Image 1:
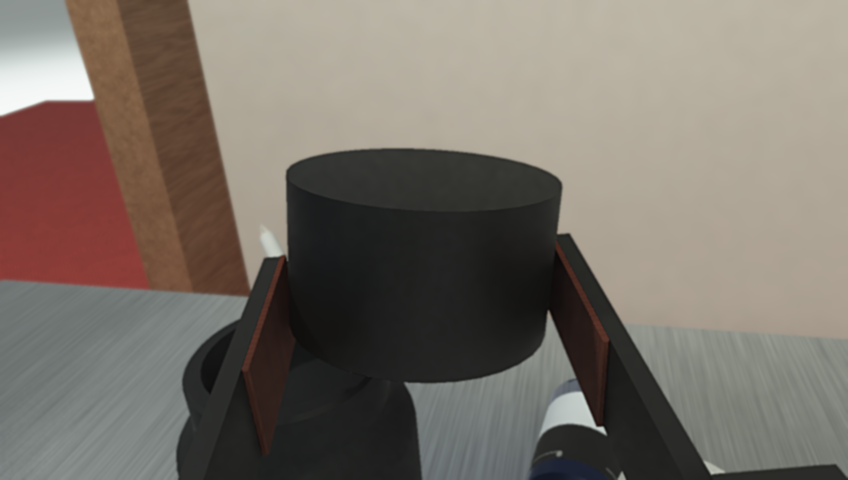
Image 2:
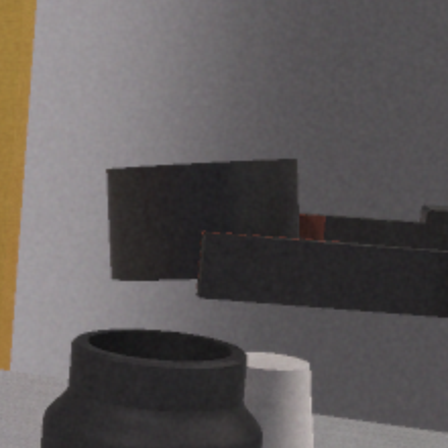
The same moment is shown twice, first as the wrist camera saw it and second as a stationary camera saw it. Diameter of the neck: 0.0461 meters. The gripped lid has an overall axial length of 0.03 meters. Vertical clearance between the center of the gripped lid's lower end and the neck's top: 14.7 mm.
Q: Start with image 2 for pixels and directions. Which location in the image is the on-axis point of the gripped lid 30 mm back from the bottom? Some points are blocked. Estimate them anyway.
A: (201, 164)
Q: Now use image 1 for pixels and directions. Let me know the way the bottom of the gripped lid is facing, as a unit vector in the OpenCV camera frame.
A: [-0.05, 0.95, 0.32]
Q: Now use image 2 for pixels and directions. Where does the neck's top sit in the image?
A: (159, 345)
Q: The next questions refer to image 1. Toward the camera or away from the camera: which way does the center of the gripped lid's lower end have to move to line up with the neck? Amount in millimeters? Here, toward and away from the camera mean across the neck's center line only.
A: away, 16.1 mm
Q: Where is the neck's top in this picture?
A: (284, 353)
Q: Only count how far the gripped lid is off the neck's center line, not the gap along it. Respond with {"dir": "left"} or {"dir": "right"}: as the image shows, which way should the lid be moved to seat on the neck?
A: {"dir": "left"}
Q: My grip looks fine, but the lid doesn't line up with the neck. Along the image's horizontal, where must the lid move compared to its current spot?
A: To the left of it.
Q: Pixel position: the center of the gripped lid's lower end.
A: (417, 317)
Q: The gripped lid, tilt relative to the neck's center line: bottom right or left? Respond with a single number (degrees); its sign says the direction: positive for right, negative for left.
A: -8
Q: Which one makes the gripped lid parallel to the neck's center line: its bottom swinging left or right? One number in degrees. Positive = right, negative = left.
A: +8
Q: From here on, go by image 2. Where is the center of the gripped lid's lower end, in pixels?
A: (205, 274)
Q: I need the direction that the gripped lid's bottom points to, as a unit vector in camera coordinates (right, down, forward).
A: [0.05, 0.99, 0.12]
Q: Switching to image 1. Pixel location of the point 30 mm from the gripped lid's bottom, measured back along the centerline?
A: (424, 174)
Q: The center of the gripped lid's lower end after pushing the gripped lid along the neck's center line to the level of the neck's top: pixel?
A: (422, 374)
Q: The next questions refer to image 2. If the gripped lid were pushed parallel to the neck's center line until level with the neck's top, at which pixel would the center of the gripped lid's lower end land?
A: (200, 327)
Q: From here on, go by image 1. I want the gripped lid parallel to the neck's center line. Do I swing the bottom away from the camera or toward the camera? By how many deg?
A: away, 6°
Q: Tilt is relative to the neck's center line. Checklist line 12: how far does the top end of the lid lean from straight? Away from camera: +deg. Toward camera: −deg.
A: 6°
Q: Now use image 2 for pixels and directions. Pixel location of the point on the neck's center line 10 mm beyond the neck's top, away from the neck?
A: (163, 308)
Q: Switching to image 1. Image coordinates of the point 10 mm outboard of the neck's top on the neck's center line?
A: (277, 317)
